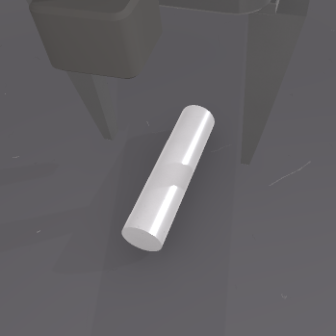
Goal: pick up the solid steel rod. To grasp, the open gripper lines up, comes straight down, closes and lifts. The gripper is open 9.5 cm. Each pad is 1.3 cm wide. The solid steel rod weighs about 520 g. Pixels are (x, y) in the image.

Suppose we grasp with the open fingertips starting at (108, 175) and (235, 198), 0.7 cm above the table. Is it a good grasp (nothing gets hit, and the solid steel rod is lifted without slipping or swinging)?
Yes
